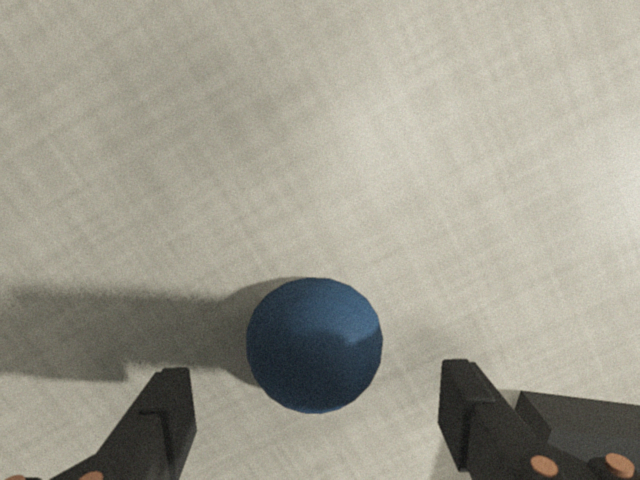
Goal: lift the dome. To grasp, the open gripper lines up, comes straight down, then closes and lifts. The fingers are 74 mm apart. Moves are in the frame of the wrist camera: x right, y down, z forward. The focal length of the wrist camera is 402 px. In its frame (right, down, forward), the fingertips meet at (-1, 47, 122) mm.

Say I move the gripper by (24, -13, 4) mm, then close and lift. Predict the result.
A finger hits the dome on the way in.

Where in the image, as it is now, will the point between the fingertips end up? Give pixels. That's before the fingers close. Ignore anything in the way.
(393, 348)

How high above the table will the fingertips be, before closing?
16 mm
